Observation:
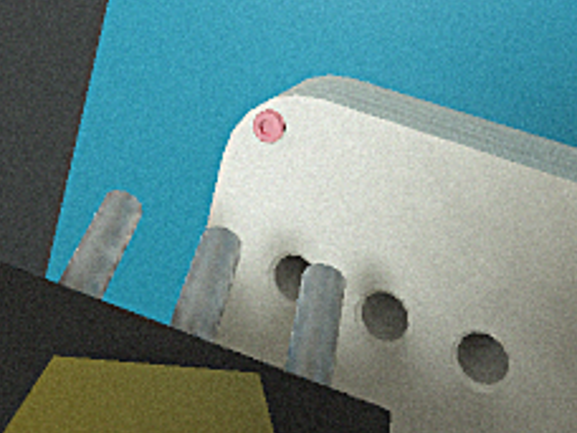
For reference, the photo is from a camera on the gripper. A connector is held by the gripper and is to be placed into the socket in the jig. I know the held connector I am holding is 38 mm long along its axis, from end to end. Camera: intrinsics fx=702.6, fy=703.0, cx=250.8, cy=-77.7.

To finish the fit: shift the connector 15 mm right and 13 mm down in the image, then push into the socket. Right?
No. Tilt the connector's rear end 5 degrees left and 27 degrees up in the image, pivoting on its leading end. Turn it 7 degrees counterclockwise, as seen from its rear end. Then make that move, and slide it straight in.
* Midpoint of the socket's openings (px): (383, 319)
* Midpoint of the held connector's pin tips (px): (222, 241)
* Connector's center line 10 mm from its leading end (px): (195, 322)
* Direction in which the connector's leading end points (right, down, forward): [0.23, -0.40, 0.89]
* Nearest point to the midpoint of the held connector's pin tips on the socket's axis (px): (358, 388)
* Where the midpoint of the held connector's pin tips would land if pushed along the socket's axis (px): (266, 199)
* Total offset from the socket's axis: 20 mm
